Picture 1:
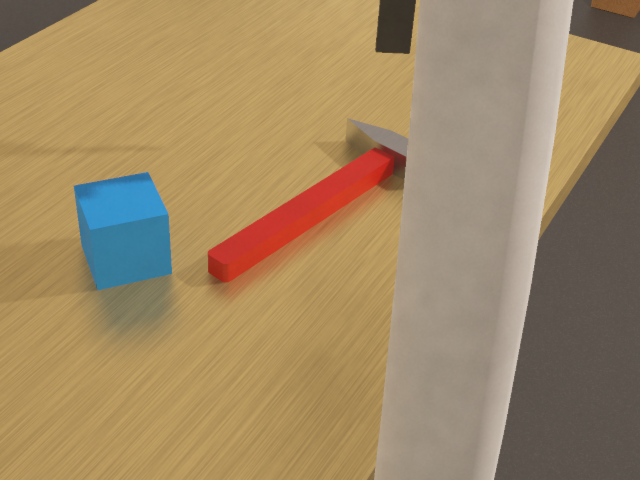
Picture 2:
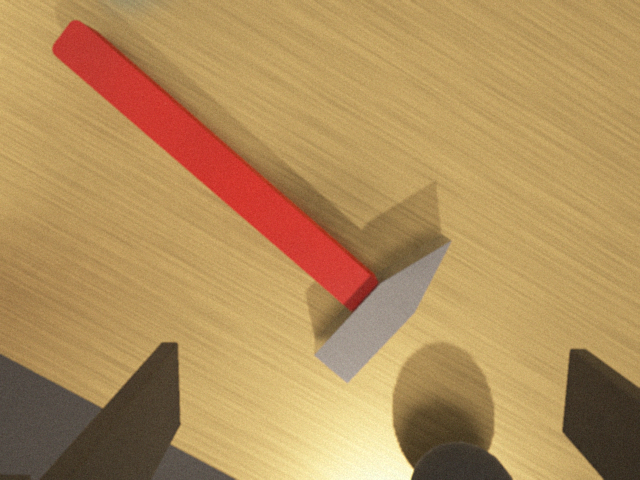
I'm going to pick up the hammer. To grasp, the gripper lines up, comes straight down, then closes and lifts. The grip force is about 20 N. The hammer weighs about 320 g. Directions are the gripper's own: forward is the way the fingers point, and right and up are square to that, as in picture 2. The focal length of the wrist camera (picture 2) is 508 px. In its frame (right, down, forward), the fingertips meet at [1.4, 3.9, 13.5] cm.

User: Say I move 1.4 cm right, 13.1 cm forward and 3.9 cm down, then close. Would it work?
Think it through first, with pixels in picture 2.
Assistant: Open fingertips: [277, 346] and [469, 349]
Their height above the table: 0.7 cm
Way in: clear.
The fingers overlap it by 1.6 cm from their tips.
Width at the pads: 3.4 cm
Once gripped, the pads press on it head-on.
Weight: about 320 g
Center of mass: [357, 294], 3.0 cm horizontally from the middle of where it's gripped
The pads can hold that.
Answer: Yes.

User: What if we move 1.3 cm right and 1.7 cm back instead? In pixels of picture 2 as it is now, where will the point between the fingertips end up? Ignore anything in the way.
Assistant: [434, 420]

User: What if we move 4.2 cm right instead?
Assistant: [530, 389]

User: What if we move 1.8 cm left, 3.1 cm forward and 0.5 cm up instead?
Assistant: [307, 329]

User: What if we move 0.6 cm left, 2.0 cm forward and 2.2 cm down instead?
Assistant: [345, 424]
